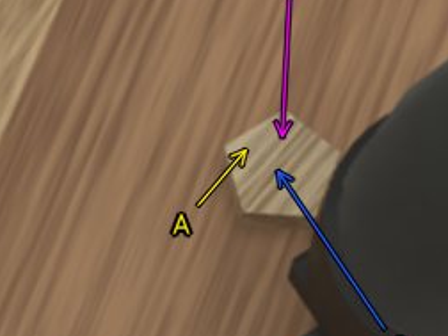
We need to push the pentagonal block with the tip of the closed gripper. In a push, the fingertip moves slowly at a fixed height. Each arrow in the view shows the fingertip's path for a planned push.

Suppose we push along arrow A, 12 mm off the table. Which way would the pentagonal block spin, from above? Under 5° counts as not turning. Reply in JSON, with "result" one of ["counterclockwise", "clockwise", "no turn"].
{"result": "clockwise"}
